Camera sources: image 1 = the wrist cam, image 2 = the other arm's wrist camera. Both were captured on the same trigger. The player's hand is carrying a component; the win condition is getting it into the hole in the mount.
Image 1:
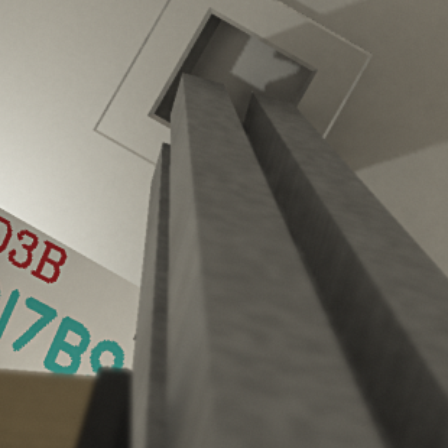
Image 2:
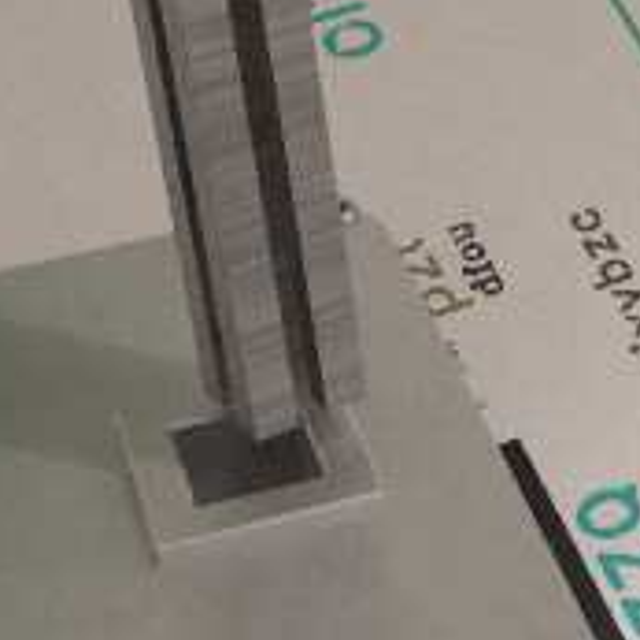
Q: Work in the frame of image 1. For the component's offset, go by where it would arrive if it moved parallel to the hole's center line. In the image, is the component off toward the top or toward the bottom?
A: Bottom

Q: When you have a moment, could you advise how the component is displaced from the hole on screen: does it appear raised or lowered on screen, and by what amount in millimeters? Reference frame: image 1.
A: Lowered, 6.4 mm

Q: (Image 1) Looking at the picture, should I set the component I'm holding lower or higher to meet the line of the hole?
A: higher

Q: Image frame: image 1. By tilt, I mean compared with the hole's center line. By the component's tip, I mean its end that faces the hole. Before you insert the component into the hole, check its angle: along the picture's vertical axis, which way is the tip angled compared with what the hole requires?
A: Up

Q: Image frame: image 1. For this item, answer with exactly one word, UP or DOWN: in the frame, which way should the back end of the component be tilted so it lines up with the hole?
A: UP

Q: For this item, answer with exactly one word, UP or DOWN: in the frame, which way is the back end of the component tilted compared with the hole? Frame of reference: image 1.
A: DOWN

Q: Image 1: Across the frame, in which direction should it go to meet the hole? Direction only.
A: right

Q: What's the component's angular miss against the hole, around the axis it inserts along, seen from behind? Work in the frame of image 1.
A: 13.9 degrees counterclockwise

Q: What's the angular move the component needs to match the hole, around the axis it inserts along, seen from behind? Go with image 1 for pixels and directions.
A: 13.9 degrees clockwise

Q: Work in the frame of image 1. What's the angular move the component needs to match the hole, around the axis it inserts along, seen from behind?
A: 13.9 degrees clockwise

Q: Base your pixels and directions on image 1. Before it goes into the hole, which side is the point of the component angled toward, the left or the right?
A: It's angled toward the left.
